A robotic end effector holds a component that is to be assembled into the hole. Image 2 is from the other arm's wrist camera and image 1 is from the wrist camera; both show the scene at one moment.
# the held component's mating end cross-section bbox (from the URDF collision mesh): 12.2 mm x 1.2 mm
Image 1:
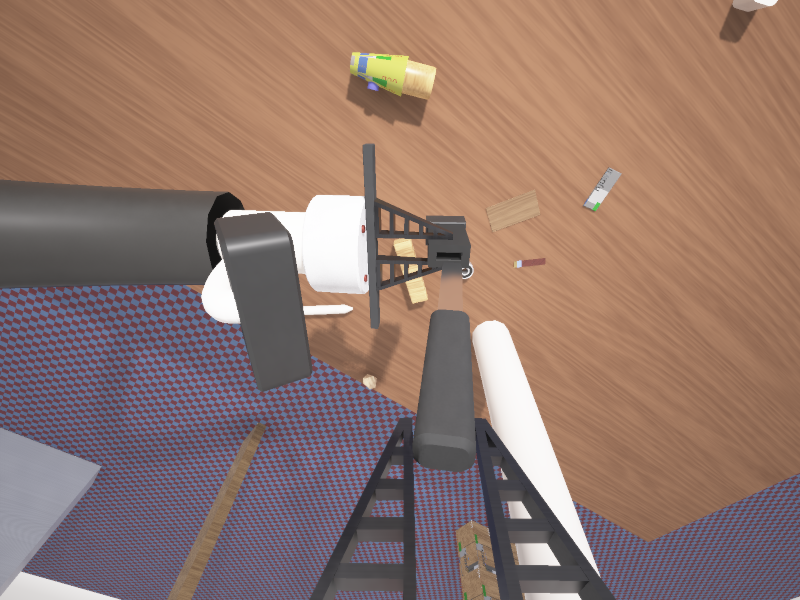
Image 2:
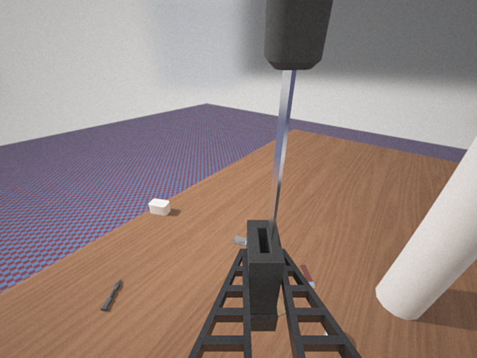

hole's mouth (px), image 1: [448, 256]
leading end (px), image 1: [452, 263]
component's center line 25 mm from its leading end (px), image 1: [451, 279]
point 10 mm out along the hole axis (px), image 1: [449, 262]
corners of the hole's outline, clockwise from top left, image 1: [436, 252], [461, 253], [460, 260], [436, 259]
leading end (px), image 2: [270, 231]
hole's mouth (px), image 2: [264, 239]
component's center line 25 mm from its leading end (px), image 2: [274, 192]
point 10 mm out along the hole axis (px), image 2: [265, 224]
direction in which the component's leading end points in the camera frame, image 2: [0.02, 0.79, 0.61]
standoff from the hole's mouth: 3.2 mm
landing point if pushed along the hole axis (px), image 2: [269, 235]
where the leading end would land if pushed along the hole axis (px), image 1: [451, 261]
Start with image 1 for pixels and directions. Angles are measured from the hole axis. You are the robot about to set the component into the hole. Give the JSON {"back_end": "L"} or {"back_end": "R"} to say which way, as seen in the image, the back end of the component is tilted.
{"back_end": "L"}
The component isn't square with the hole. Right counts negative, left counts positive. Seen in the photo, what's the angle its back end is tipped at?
4.6°
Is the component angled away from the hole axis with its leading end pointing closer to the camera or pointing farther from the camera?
farther
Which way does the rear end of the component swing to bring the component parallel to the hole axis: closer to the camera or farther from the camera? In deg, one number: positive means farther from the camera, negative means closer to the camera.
2.1
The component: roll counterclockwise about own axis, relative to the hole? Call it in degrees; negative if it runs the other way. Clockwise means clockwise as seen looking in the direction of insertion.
0.0
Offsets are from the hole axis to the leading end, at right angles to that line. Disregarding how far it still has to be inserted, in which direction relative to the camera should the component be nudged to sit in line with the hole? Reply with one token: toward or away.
toward
